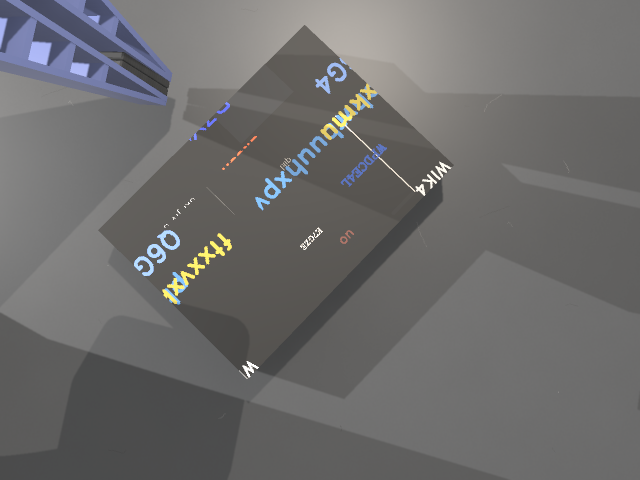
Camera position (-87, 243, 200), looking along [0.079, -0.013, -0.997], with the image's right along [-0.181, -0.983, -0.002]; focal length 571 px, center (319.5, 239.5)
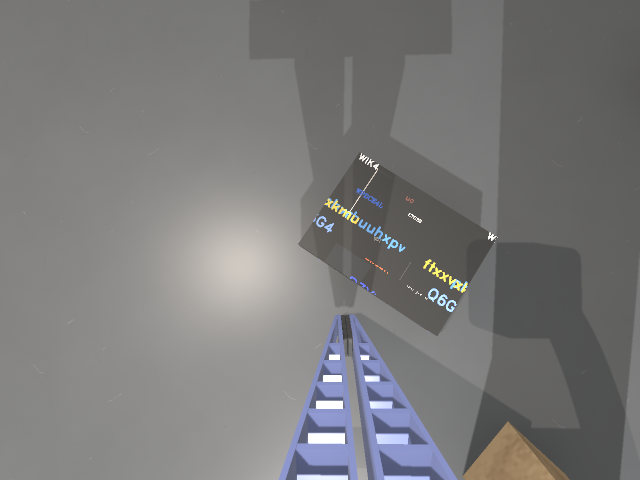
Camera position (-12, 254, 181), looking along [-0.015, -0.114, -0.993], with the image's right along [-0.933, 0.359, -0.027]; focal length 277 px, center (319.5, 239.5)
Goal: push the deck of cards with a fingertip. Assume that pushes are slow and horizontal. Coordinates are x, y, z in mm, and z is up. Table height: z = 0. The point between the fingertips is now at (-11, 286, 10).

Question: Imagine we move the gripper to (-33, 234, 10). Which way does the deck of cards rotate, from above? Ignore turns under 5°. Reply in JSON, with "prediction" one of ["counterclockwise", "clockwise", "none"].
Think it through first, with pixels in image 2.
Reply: The push goes from (344, 323) to (347, 228).
In image 2, it goes mostly up.
The center of mass is at (393, 242).
The push's line passes left of the center of mass.
Pushing up, left of the center of mass, turns it clockwise.
Answer: {"prediction": "clockwise"}

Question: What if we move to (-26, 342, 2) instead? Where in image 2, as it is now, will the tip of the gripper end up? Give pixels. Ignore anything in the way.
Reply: (402, 399)

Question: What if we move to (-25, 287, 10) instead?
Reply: (367, 315)
